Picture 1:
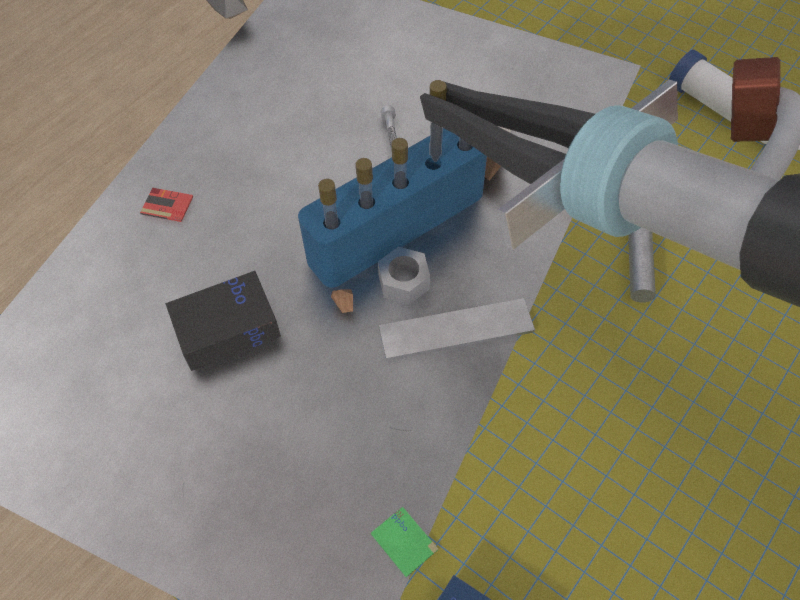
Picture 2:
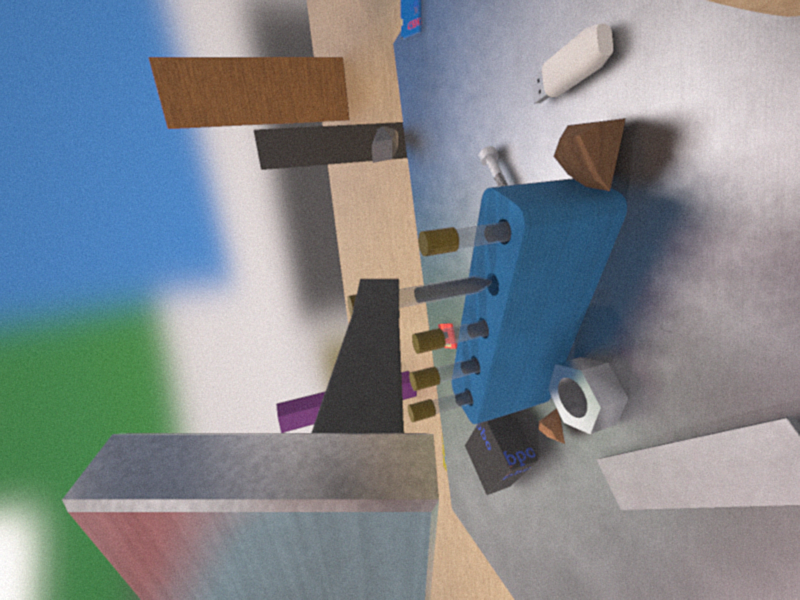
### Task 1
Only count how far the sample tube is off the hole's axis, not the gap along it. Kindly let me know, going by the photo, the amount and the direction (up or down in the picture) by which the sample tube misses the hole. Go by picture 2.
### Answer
Up, 1 mm
